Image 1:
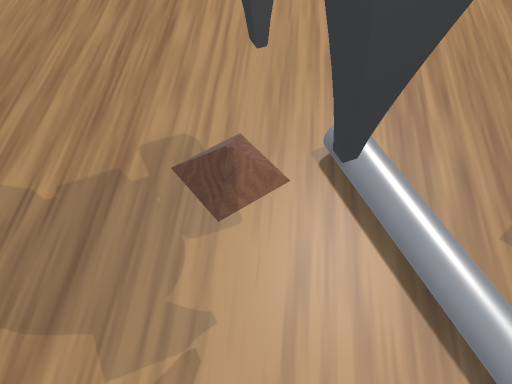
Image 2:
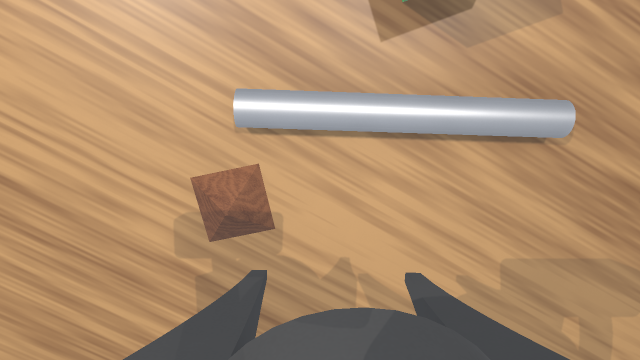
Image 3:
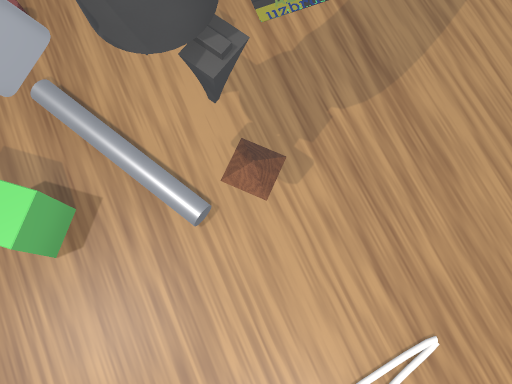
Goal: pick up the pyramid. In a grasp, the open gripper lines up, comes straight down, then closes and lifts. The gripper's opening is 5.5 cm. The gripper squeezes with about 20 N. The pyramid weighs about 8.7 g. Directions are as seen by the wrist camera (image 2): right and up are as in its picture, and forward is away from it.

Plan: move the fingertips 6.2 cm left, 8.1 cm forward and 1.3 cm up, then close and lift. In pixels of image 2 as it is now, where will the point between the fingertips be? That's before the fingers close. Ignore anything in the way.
[229, 221]

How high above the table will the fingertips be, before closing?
1.6 cm

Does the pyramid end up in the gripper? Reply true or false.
false
